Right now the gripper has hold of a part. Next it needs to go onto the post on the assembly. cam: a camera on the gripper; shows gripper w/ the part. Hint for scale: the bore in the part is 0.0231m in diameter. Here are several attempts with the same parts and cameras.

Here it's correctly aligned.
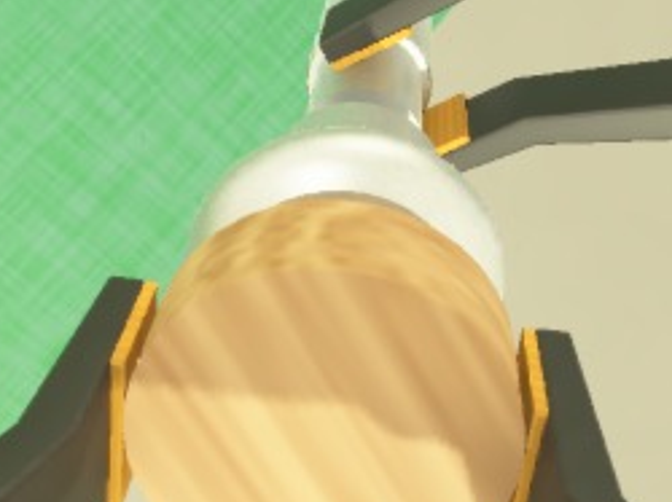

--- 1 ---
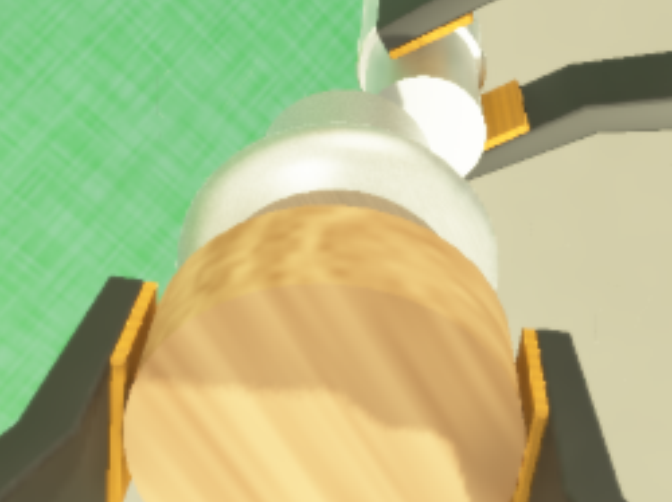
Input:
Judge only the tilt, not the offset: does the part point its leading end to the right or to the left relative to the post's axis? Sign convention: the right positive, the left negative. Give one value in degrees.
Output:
-1
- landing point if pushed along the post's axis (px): (349, 137)

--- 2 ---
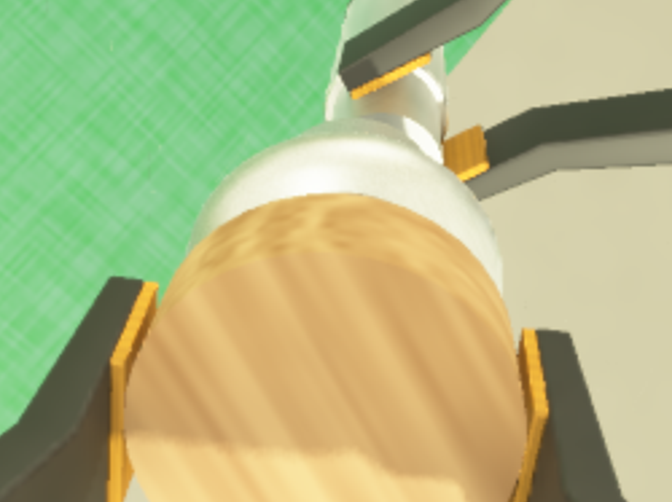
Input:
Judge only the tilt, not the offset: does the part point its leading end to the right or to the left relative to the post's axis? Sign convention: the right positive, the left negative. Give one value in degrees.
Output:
0
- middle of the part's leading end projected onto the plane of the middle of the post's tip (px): (358, 168)

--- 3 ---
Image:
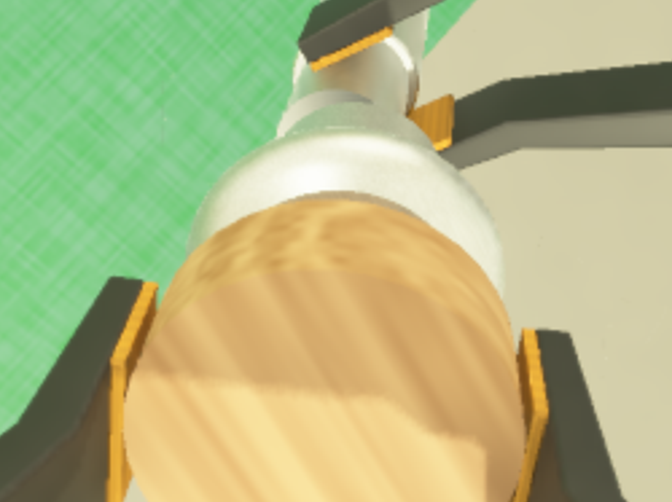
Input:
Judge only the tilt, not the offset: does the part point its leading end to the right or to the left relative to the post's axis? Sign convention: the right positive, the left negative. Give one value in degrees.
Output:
-2
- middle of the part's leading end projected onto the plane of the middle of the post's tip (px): (363, 152)

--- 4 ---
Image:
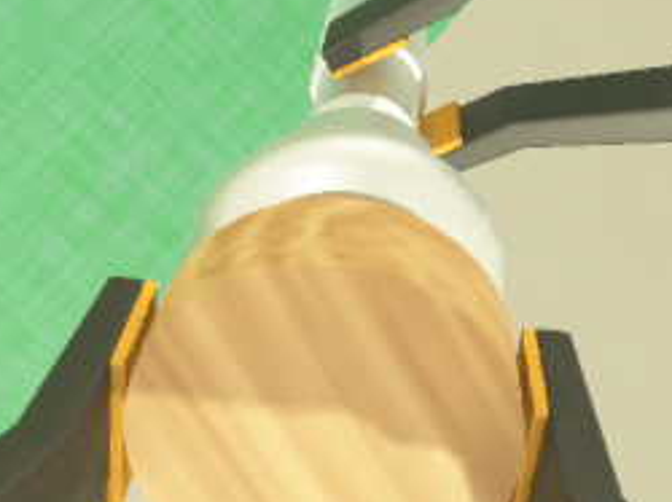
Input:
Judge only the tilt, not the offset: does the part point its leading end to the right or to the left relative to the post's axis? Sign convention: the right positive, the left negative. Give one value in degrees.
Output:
0
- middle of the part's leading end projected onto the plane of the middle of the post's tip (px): (363, 123)

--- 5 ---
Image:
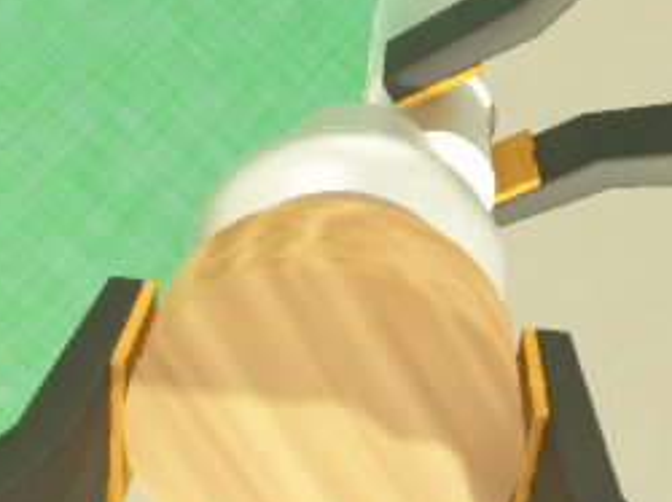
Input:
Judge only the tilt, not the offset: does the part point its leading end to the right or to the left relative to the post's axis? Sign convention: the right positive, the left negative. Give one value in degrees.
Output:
0
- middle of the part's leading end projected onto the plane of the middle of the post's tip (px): (356, 179)

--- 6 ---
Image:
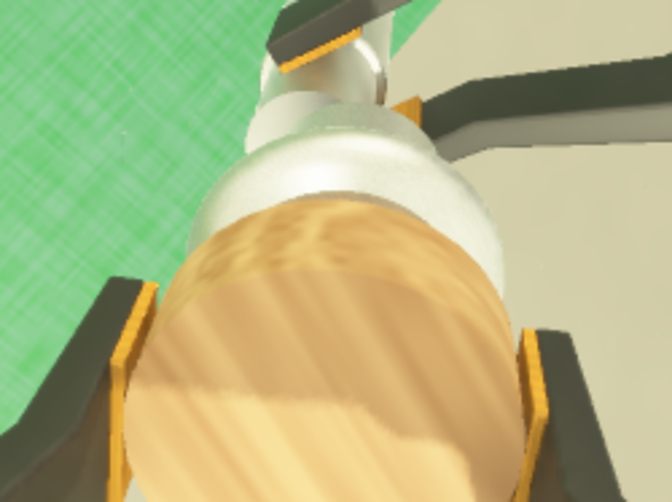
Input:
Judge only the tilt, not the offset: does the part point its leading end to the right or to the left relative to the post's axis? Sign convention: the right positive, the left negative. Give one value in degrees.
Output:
0
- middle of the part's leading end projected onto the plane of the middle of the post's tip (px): (360, 153)

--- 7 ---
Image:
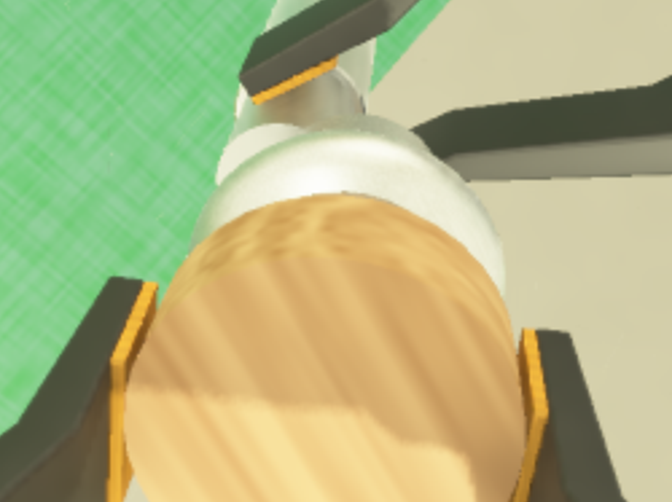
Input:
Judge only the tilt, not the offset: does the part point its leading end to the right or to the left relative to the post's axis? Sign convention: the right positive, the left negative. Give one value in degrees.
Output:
1
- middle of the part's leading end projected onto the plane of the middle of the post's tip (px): (358, 187)
